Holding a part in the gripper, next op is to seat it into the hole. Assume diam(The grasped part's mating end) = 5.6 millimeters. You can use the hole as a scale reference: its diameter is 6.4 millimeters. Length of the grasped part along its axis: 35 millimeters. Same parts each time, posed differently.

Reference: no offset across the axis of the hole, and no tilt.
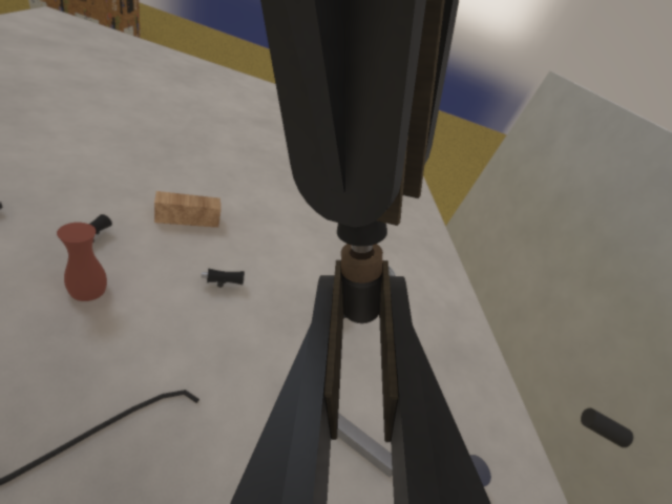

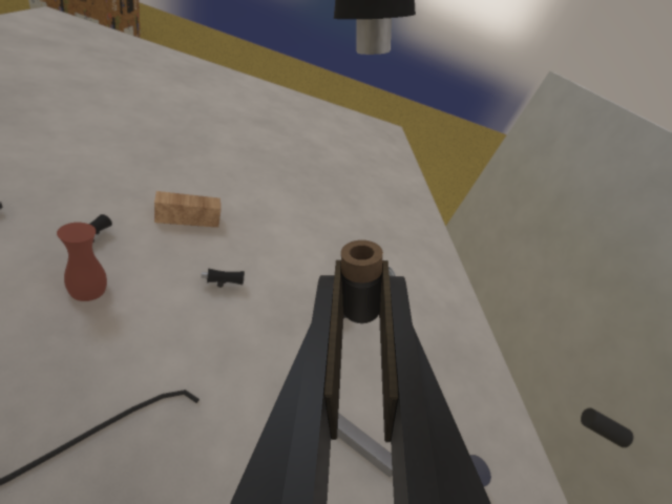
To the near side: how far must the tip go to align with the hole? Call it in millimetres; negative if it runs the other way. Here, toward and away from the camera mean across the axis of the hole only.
-6
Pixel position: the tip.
(373, 51)
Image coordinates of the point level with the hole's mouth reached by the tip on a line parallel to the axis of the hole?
(368, 267)
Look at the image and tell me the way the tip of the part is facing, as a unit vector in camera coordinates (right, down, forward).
[0.04, 0.79, 0.61]
